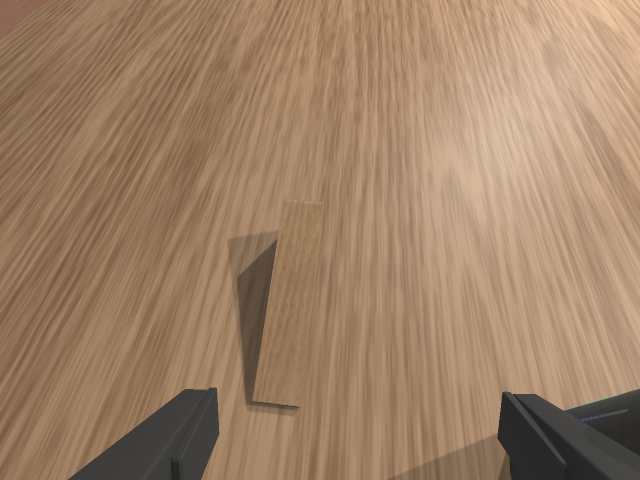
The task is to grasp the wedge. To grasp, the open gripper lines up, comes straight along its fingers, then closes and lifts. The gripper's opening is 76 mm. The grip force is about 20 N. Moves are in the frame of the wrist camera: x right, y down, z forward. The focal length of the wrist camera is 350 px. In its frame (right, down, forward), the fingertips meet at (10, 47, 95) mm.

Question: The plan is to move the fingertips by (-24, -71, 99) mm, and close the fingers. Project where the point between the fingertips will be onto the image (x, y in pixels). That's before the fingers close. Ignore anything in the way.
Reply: (295, 196)

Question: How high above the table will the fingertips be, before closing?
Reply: 42 mm

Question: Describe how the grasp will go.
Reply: The fingers miss it, and close on air.
